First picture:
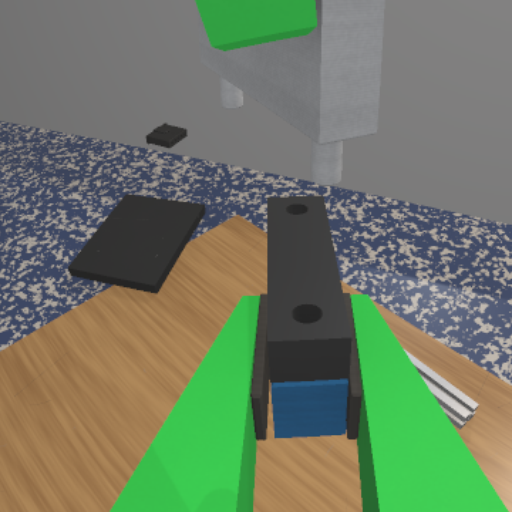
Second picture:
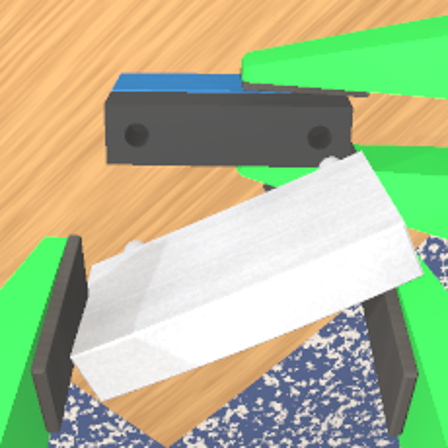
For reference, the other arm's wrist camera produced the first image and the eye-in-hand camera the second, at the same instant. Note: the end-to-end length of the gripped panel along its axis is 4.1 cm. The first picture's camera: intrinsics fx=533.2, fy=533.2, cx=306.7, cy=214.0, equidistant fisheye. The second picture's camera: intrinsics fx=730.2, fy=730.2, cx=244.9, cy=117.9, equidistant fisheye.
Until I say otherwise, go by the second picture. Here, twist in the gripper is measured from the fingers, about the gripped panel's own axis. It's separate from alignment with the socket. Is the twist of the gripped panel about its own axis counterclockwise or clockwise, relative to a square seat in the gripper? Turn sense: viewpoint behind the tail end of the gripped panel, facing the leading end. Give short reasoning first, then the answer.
Across its leading end, its midline runs from x=126, y=254 to x=341, y=162
Square in the fingers, that would run from x=113, y=210 to x=348, y=208
So it's rolled about 25° counterclockwise
Final answer: counterclockwise
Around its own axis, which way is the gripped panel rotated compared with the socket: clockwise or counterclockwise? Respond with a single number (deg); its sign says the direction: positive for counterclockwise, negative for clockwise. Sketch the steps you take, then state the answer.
Across its leading end, its midline runs from x=126, y=254 to x=341, y=162
Matched to the socket, that would run from x=113, y=210 to x=348, y=208
So it's rolled about 25° counterclockwise
Final answer: 25
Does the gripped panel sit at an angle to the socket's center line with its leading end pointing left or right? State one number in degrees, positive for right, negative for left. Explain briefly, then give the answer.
Leading end at x=232, y=210
30 mm back along its center line: x=240, y=284
If it were straight, that would be at x=232, y=287
The difference has a component of 7.9 px right
At about 5.94 px/mm, that's 7.9 / 5.94 = 1.3 mm
Its tail end leans asin(1.3 / 30) = 2° that way, so its leading end points left
Final answer: -2
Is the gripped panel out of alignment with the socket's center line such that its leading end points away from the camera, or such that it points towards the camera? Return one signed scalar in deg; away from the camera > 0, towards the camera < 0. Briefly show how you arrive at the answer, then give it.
Leading end at x=232, y=210
30 mm back along its center line: x=240, y=284
If it were straight, that would be at x=232, y=287
The difference has a component of 2.1 px towards the camera
At about 5.01 px/mm, that's 2.1 / 5.01 = 0.4 mm
Its tail end leans asin(0.4 / 30) = 1° that way, so its leading end points away from the camera
Final answer: 1
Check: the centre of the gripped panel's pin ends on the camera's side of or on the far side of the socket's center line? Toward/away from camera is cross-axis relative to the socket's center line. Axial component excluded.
far side
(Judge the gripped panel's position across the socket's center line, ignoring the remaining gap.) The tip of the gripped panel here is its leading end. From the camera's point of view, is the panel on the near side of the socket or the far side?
The far side.
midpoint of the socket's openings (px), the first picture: x=301, y=253
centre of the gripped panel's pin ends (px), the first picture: x=271, y=137
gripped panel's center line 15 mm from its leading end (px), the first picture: x=270, y=66
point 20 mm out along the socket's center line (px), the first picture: x=299, y=172
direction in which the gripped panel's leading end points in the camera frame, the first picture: [-0.01, 0.86, 0.51]
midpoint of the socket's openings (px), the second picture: x=228, y=136
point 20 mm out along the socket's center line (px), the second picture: x=227, y=168
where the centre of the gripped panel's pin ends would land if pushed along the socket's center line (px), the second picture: x=231, y=159
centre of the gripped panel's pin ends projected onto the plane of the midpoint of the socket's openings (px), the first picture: x=276, y=256
